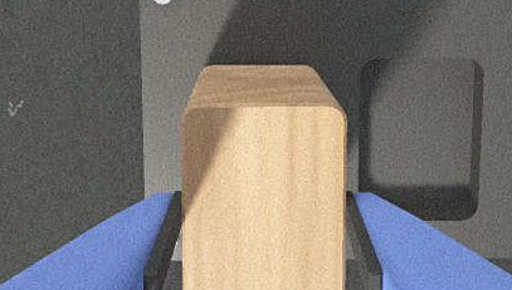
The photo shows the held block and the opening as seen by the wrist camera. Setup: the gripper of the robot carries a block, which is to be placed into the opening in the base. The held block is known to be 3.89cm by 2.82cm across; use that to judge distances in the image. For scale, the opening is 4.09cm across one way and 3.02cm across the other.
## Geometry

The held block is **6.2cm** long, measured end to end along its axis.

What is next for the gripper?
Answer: Swing the block's rear end 2° down in the image, pivoting on its tip. Shift the block 40 mm right. Then slide it straight in.

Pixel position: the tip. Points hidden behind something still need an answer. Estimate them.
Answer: (258, 145)

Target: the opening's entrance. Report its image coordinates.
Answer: (420, 141)

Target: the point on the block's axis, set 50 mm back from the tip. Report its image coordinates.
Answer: (262, 197)

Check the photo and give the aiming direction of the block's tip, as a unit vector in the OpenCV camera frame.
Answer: [-0.03, -0.14, 0.99]

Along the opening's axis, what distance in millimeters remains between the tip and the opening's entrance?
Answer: 3 mm

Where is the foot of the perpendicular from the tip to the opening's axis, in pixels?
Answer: (422, 144)

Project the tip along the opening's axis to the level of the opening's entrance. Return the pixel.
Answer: (258, 142)
